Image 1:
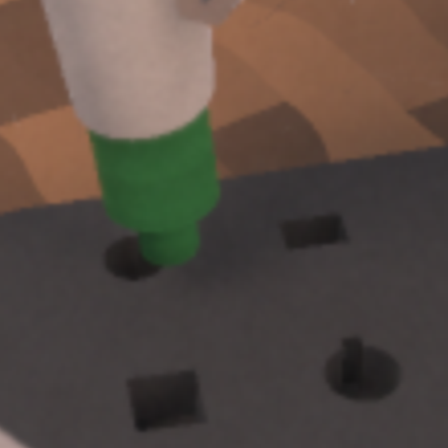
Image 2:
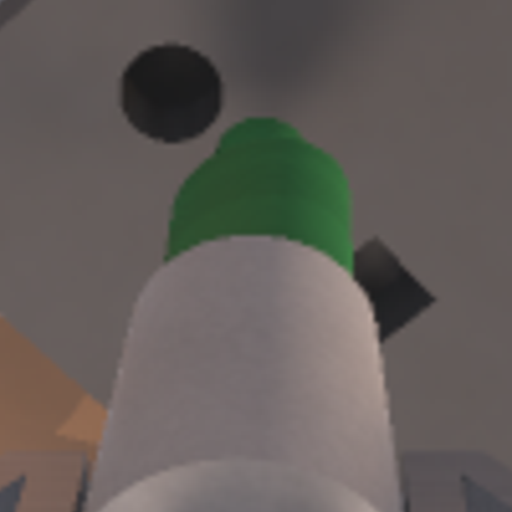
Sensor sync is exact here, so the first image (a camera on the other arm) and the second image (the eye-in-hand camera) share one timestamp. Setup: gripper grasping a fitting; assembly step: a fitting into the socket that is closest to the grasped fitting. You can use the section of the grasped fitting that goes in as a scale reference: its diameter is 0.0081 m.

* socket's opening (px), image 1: [135, 257]
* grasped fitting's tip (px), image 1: [169, 245]
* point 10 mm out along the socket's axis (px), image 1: [131, 206]
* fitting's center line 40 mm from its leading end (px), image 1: [128, 13]
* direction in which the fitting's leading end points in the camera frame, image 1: [0.24, 0.65, 0.72]
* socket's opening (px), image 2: [171, 94]
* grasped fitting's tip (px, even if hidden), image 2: [262, 157]
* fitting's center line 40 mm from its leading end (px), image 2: [248, 445]
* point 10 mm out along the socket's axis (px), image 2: [169, 137]
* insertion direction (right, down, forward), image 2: [-0.05, -0.50, 0.86]
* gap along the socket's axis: 8.3 mm
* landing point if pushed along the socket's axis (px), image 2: [259, 121]
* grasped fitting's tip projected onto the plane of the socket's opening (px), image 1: [171, 287]
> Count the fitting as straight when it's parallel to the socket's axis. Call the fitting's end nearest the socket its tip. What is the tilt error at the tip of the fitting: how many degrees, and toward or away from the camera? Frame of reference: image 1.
2° away from the camera
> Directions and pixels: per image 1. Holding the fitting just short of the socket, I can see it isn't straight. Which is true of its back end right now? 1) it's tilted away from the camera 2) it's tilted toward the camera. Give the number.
2
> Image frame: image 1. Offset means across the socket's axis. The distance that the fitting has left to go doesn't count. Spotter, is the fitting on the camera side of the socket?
Yes
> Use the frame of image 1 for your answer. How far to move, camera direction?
6.6 mm away from the camera.
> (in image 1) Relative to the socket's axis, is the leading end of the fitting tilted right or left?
right
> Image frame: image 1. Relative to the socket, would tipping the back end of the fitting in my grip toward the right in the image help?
Yes
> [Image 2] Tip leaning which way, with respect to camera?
Toward the camera.
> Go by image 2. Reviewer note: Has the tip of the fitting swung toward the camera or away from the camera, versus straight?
The tip has swung 5° toward the camera.
